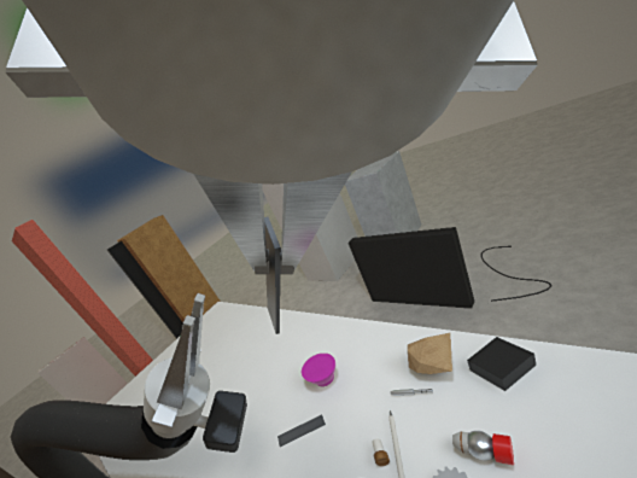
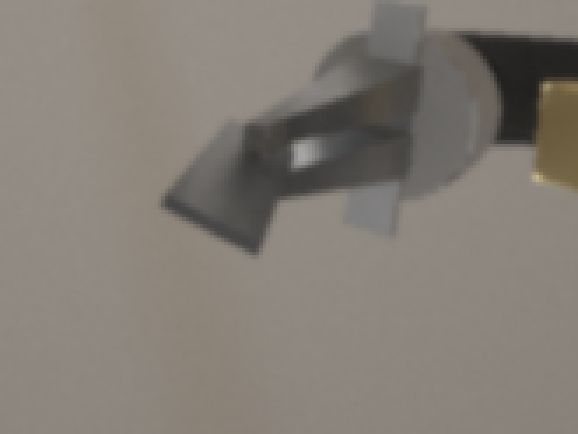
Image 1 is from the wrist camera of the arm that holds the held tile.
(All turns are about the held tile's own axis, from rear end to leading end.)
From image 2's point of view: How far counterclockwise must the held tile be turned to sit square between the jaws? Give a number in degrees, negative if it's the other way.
15.6
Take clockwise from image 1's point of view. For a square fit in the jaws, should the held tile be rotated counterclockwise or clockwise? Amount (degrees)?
15.6° clockwise
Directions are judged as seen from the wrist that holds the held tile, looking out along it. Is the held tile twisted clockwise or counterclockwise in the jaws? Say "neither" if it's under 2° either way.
Counterclockwise
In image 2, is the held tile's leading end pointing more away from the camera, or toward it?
Toward
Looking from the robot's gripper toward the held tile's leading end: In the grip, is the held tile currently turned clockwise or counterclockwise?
Counterclockwise
